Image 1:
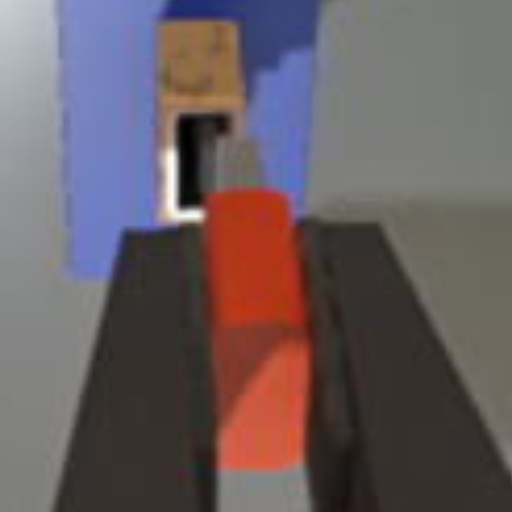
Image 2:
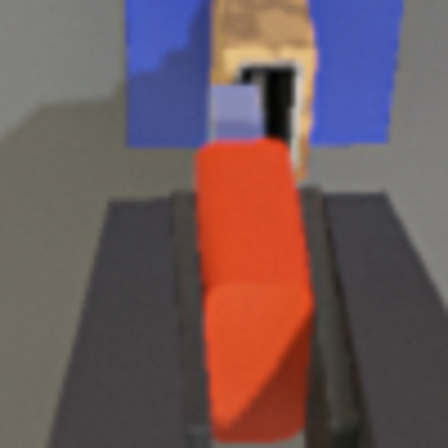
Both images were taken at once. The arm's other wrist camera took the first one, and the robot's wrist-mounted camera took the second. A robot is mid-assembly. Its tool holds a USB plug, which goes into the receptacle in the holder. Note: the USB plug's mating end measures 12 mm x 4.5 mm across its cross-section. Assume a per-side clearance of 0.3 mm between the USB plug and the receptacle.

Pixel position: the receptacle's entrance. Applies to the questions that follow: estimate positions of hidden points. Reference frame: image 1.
[200, 164]
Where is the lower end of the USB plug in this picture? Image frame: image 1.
[235, 182]
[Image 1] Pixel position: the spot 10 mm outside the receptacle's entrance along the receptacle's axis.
[205, 227]
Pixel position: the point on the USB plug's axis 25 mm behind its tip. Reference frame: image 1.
[254, 358]
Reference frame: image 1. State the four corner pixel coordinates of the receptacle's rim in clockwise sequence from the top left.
[175, 113], [227, 112], [223, 211], [174, 212]
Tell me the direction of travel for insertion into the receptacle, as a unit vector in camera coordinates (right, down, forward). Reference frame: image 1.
[0.00, -0.66, 0.75]
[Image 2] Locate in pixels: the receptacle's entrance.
[266, 120]
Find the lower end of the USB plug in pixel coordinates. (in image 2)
[231, 135]
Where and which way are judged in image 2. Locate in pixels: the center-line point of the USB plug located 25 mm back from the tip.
[251, 322]
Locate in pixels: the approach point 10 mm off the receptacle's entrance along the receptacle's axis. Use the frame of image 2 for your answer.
[275, 187]
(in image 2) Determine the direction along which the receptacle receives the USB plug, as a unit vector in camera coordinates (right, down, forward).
[0.00, -0.66, 0.75]
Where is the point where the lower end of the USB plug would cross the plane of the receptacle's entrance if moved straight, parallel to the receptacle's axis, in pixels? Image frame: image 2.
[229, 117]
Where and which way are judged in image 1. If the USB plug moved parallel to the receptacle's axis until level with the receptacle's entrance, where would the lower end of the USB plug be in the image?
[234, 166]
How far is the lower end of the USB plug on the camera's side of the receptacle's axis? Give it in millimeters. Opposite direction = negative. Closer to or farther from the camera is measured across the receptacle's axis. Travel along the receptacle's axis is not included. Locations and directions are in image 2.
0.8
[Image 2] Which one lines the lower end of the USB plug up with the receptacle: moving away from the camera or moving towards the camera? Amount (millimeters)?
Away, 0.8 mm
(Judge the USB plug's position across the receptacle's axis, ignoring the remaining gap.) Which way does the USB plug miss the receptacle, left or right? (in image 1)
right
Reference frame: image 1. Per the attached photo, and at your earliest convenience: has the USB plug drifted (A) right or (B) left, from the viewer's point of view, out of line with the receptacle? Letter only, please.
A
